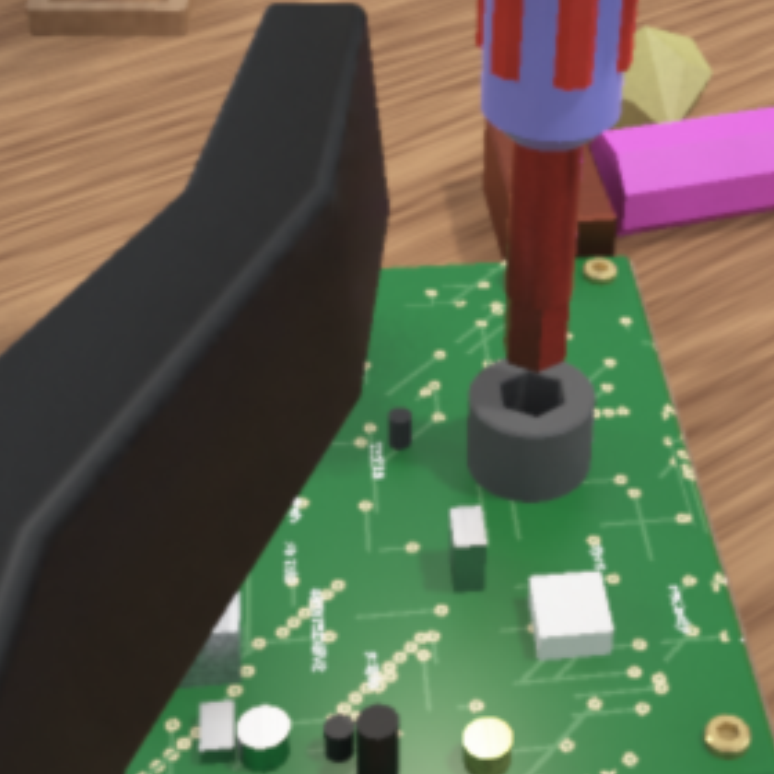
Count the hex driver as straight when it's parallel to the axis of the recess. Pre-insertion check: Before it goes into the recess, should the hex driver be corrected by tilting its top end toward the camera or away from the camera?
Its top end should be tilted 2° toward the camera.
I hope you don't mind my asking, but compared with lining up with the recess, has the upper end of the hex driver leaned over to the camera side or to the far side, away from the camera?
Far side
